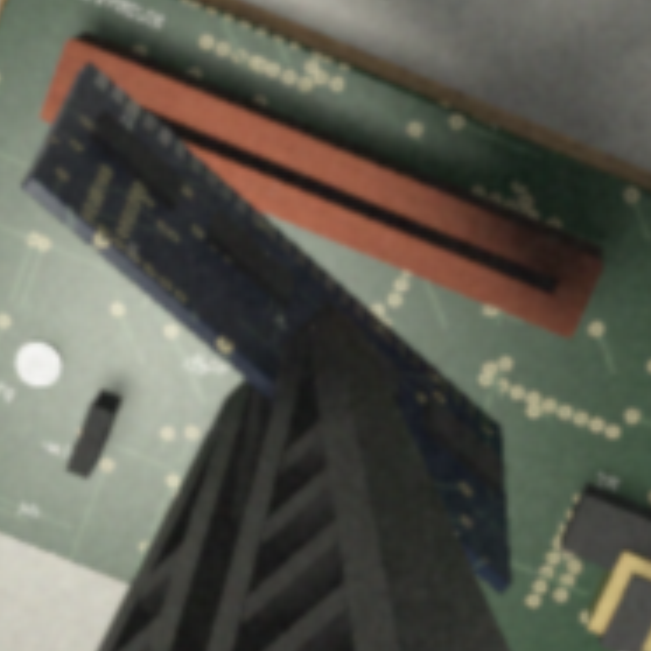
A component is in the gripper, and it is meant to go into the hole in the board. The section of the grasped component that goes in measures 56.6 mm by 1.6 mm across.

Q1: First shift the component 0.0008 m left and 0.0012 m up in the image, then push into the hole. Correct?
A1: No. Tilt the component's back end 4° left and 10° up in the image, pivoting on its leading end. Twist it 23° counterclockwise, as seen from its back end. Then make that move, and guide it straight in.
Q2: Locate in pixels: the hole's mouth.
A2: (322, 190)
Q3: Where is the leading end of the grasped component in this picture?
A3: (299, 255)
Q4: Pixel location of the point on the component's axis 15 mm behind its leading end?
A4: (289, 320)
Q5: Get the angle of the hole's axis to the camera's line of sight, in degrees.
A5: 14°
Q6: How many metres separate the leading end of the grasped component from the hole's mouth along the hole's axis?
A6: Hard to tell from nearly end-on: about 0.0080 to 0.0310 m. A side view would help.
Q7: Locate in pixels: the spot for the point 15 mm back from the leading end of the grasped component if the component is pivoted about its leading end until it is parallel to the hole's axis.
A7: (277, 294)
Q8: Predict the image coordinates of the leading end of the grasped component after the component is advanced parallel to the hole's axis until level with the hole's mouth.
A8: (329, 201)
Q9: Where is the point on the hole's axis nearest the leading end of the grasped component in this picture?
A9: (291, 243)
